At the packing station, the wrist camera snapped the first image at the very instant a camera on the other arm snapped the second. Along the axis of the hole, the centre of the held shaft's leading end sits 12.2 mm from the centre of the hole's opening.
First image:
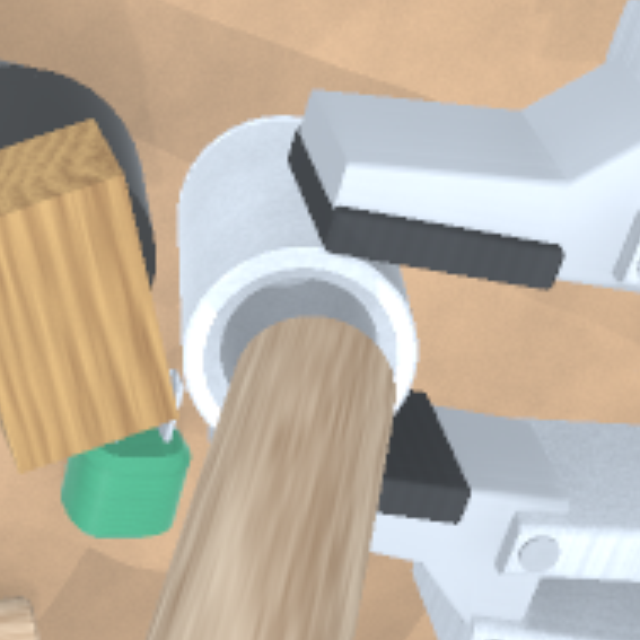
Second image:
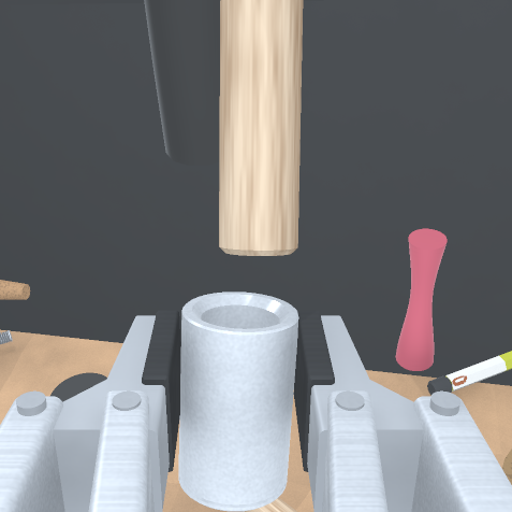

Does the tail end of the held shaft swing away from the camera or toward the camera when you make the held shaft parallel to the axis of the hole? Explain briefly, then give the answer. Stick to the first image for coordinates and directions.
Tip at (315, 386)
30 mm back along its center line: (275, 542)
If it were straight, that would be at (339, 547)
The difference has a component of 12.1 px toward the camera
At about 10.39 px/mm, that's 12.1 / 10.39 = 1.2 mm
Its tail end leans asin(1.2 / 30) = 2° that way, so its tip points away from the camera
=> Away
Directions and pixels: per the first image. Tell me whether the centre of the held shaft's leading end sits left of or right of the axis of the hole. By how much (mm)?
Right, 1.0 mm
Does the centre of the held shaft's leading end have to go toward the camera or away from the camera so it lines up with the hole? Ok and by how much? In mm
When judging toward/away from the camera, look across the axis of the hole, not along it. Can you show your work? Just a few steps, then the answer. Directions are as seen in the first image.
The first image: tip at (315, 386), hole at (300, 358)
The second image: tip at (258, 252), hole at (240, 310)
Let g be the gap along the axis, d the offset away from the first image's camera, and s the offset to the right in the first image
s ≈ 1.0 mm
In the first image it looks 2.8 mm out along the axis: 0.44 g + 0.9 d = 2.8
In the second image it looks 11.5 mm out along the axis: 0.94 g - 0.15 d - 0.32 s = 11.5
Solving: g = 12.1 mm, d = -2.8 mm
=> Away, 2.8 mm
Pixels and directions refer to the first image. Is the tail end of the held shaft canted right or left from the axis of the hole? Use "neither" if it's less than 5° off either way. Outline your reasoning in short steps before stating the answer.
Tip at (315, 386)
30 mm back along its center line: (275, 542)
If it were straight, that would be at (339, 547)
The difference has a component of 62.4 px left
At about 12.12 px/mm, that's 62.4 / 12.12 = 5.1 mm
Its tail end leans asin(5.1 / 30) = 10° that way, so its tip points right
=> Left
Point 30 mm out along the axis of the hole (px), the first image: (321, 505)
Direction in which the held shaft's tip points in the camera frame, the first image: [0.17, -0.51, 0.84]
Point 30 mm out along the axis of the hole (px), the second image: (247, 161)
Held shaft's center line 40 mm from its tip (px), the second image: (261, 41)
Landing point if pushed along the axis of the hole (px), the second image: (255, 310)
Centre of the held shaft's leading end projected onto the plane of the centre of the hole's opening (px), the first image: (306, 332)
